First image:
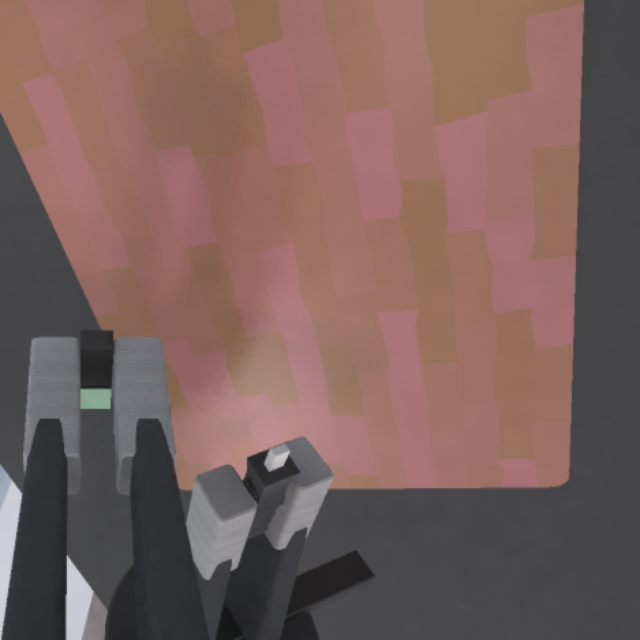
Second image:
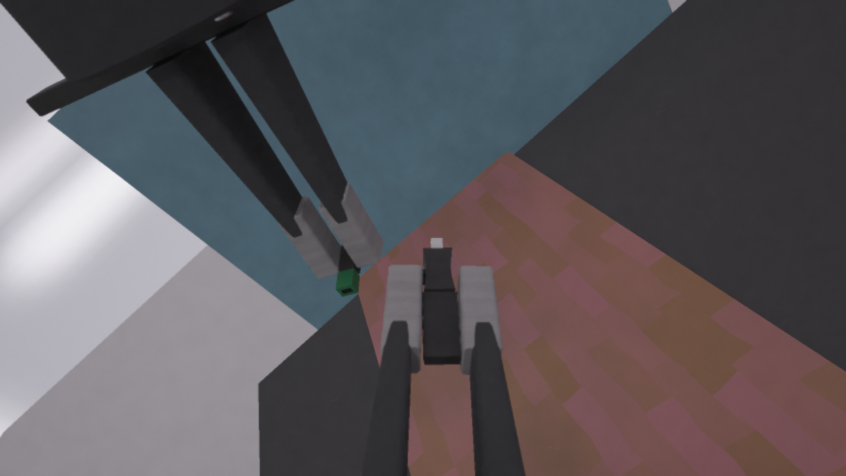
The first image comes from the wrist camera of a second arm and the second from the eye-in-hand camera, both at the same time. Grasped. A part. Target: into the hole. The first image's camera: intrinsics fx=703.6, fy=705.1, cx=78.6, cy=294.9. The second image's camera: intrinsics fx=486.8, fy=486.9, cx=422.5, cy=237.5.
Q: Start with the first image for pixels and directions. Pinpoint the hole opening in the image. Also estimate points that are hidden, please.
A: (95, 398)

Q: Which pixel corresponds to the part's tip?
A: (280, 449)

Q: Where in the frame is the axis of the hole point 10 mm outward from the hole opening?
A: (94, 421)

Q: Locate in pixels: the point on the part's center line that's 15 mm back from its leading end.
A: (266, 480)

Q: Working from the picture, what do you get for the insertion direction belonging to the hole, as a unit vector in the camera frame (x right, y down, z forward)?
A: [0.00, -0.66, -0.75]

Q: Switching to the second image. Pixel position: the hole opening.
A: (347, 290)

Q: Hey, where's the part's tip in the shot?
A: (436, 240)

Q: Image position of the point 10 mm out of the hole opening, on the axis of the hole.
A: (344, 313)

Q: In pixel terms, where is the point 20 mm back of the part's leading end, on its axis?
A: (438, 287)

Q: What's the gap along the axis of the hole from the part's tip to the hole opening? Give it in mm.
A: 0.1 mm

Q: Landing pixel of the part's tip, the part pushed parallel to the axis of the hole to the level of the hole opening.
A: (436, 239)

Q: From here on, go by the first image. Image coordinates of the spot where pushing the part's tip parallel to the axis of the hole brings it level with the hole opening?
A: (280, 449)

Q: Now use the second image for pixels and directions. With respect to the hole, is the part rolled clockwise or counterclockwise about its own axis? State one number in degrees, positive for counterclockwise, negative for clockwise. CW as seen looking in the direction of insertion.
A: -22

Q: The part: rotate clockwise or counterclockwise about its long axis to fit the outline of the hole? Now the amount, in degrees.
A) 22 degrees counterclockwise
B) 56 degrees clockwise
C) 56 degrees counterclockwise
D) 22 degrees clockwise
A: A

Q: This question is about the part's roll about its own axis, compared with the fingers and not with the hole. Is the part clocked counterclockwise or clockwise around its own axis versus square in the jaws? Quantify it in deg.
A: 0 degrees

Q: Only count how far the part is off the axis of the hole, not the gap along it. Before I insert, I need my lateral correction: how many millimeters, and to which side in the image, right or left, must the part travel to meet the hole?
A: 31.0 mm, left

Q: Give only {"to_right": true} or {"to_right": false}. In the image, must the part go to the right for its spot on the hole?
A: {"to_right": false}

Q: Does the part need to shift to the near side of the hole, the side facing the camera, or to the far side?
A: far

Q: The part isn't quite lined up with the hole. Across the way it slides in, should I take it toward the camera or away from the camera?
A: away

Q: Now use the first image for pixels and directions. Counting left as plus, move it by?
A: 43.1 mm
